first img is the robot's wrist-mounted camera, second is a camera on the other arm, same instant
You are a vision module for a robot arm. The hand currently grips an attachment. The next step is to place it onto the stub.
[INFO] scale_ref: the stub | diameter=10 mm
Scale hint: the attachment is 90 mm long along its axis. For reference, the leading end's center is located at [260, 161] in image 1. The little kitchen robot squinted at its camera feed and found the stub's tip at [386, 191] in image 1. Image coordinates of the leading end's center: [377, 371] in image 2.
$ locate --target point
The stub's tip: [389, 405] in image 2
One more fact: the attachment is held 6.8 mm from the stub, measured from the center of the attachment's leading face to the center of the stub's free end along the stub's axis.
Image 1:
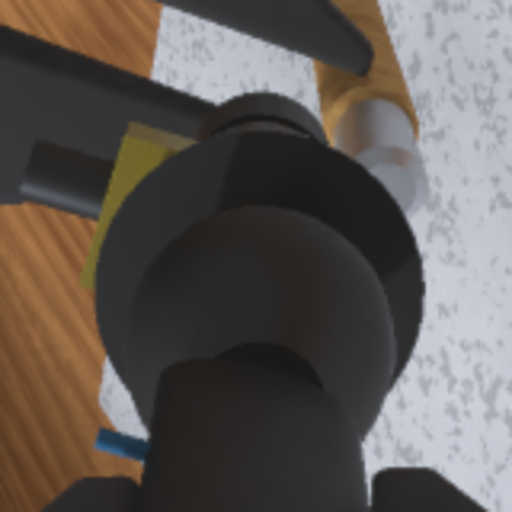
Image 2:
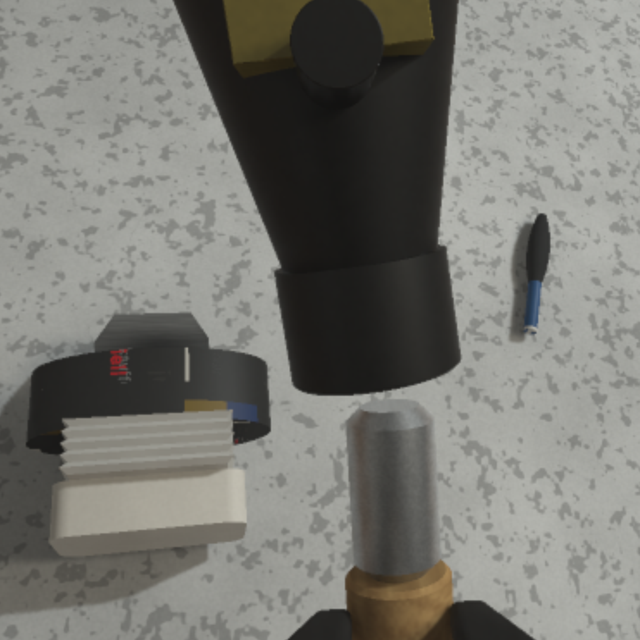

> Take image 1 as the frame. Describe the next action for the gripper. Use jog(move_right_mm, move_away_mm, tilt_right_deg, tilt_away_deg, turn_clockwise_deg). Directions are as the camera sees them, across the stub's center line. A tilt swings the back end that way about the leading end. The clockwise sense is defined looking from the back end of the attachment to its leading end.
jog(13.5, 8.6, 0, 6, 0)

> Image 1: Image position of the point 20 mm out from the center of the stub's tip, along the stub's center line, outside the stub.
[405, 268]

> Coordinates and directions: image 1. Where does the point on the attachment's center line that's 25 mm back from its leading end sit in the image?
[260, 234]

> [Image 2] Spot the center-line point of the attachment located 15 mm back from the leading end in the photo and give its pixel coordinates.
[353, 210]

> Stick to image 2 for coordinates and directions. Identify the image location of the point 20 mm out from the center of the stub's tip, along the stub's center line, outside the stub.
[380, 227]

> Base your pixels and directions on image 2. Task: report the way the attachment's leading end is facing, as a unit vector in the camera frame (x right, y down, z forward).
[0.14, 0.98, 0.13]

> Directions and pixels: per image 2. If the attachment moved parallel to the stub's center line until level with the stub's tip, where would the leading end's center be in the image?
[381, 443]

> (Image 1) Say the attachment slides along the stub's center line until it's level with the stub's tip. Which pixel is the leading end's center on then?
[259, 138]
